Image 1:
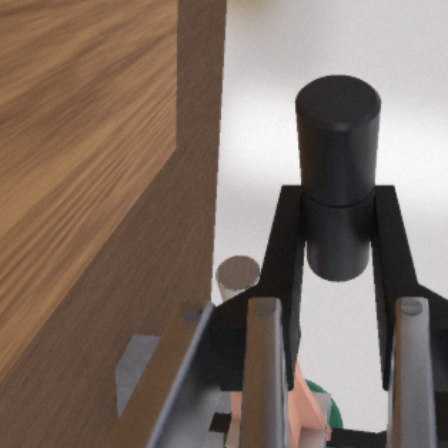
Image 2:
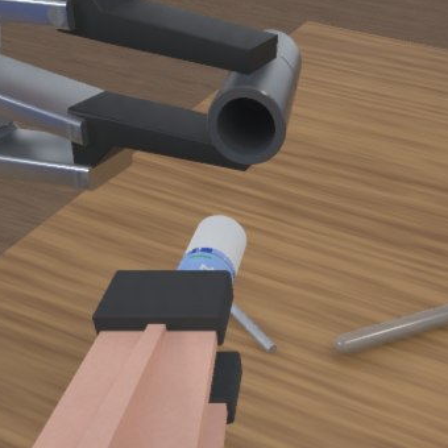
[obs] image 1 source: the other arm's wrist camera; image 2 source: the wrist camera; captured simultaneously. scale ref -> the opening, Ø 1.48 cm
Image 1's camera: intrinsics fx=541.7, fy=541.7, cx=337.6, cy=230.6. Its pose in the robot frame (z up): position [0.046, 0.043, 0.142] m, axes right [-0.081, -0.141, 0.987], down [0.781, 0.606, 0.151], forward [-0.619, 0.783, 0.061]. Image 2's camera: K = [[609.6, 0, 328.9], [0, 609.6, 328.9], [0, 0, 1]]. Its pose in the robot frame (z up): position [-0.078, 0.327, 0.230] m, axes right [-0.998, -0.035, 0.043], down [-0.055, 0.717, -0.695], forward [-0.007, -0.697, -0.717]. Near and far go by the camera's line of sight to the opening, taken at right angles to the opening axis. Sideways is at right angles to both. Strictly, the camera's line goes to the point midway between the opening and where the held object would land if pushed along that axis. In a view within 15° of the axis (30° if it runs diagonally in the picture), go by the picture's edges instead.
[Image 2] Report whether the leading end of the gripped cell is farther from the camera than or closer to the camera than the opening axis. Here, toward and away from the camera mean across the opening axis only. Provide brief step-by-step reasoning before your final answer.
Image 2: leading end at [221, 237], opening at [246, 127]
Image 1: leading end at [237, 272], opening at [338, 256]
Let g be the gap along the axis, d the offset away from image 2's camera, and s the offset to the right in image 2
s ≈ 3.8 mm
In image 2 it looks 30.2 mm out along the axis: 0.36 g + 0.93 d - 0.03 s = 30.2
In image 1 it looks 5.0 mm out along the axis: 0.58 g + 0.23 d - 0.78 s = 5.0
Solving: g = 1.0 mm, d = 32.2 mm
Final answer: Farther

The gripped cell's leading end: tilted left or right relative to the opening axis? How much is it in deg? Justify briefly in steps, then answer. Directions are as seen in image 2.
Leading end at [221, 237]
10 mm back along its center line: [214, 255]
If it were straight, that would be at [215, 255]
The difference has a component of 1.2 px left
At about 3.81 px/mm, that's 1.2 / 3.81 = 0.3 mm
Its tail end leans asin(0.3 / 10) = 2° that way, so its leading end points right
Final answer: 2° right
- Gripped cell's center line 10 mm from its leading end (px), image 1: [242, 289]
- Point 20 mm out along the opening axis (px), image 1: [338, 289]
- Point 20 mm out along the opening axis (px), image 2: [234, 158]
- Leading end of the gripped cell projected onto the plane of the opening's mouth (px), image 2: [222, 235]
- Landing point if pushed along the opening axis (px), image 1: [237, 270]

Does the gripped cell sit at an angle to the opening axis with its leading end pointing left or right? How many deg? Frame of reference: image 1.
0°
